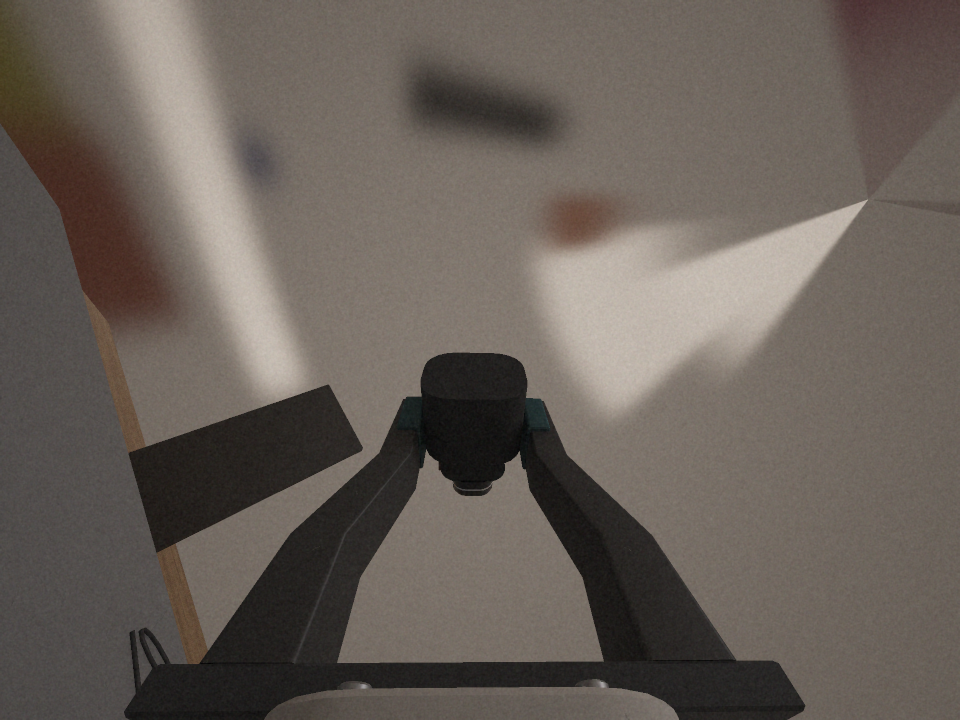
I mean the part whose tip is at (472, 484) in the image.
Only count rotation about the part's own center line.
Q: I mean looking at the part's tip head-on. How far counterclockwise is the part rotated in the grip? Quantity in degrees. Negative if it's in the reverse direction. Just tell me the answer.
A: 1
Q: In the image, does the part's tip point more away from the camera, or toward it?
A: away
